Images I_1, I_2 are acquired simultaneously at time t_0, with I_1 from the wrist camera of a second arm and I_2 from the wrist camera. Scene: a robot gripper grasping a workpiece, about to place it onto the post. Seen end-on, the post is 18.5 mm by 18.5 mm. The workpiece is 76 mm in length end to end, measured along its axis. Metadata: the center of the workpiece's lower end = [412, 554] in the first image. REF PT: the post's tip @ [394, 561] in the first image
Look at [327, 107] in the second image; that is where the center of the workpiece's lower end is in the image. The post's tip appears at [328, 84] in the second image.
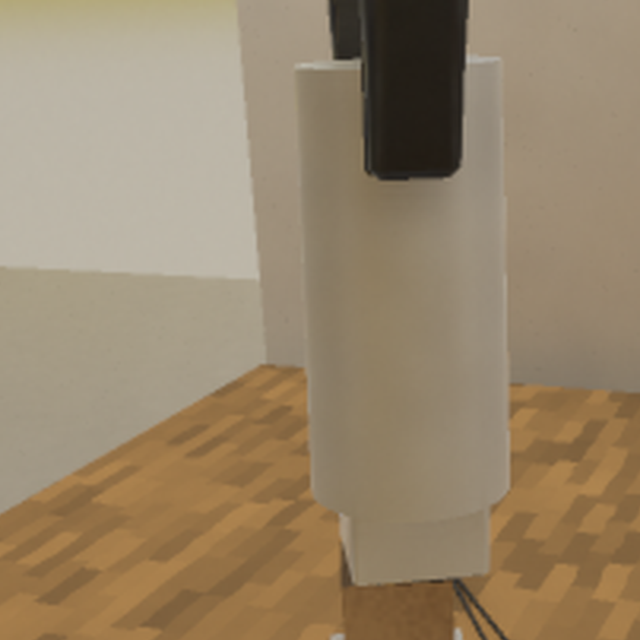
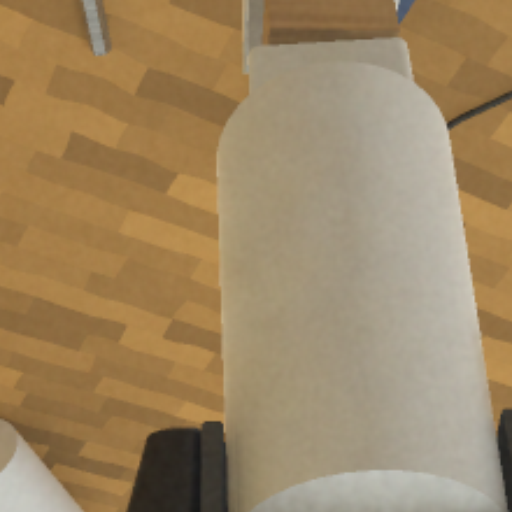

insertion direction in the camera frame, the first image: [0.03, 0.89, 0.46]
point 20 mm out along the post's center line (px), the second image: [337, 172]
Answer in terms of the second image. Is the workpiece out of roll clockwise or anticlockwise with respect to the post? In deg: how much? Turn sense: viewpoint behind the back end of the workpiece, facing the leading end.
anticlockwise, 6°
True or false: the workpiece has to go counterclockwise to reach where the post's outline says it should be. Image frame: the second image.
False.
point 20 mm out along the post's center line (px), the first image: [390, 450]
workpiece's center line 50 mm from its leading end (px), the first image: [403, 253]
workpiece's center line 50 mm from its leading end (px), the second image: [351, 360]
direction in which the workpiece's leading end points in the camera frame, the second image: [0.00, -0.78, 0.63]
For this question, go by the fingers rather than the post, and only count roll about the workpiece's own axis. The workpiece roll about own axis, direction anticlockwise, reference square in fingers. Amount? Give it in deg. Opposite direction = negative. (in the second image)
0
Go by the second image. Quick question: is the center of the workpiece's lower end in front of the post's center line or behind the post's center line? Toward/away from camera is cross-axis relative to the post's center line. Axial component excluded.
behind
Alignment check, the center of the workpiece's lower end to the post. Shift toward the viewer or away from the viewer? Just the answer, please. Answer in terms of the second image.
toward
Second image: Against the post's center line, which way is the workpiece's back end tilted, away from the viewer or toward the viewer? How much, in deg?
0°
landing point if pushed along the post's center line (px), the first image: [412, 560]
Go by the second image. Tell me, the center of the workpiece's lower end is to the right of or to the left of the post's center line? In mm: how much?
left, 0.5 mm
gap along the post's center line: 1.2 mm
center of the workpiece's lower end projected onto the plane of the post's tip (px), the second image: [327, 102]
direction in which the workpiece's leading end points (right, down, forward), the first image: [0.03, 0.89, 0.46]
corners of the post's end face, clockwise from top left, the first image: [340, 542], [444, 537], [453, 581], [341, 587]
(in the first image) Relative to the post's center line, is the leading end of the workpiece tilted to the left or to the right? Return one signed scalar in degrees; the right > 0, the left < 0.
0
